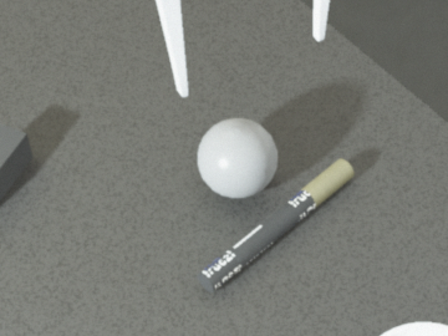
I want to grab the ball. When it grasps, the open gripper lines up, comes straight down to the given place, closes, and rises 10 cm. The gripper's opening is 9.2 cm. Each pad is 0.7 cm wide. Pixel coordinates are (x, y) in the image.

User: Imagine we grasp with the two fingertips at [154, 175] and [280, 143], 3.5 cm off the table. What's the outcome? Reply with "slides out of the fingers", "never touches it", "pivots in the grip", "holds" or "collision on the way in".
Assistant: holds
